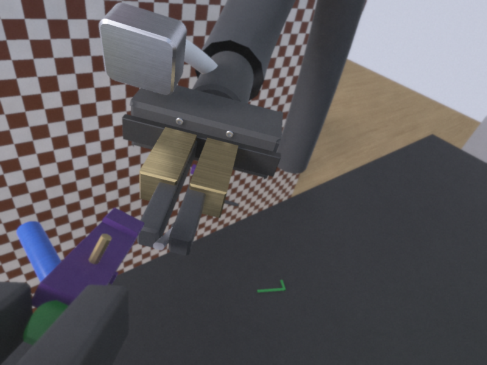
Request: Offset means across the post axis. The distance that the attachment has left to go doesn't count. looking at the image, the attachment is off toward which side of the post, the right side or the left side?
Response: the left side
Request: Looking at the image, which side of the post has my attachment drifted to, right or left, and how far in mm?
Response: Left, 13 mm
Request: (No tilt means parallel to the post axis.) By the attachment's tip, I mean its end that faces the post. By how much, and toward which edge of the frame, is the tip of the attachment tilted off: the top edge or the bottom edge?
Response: 13.6° toward the top edge
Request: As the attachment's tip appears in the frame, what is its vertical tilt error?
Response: Tip tilted up
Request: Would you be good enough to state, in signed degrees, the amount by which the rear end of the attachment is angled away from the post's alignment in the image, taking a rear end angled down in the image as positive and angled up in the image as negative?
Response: +13.6°
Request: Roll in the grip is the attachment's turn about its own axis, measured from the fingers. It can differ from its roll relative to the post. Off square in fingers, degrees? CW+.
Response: +27.9°
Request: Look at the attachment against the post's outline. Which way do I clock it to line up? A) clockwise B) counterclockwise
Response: B
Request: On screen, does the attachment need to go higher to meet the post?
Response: No
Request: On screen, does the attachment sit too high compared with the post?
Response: Yes
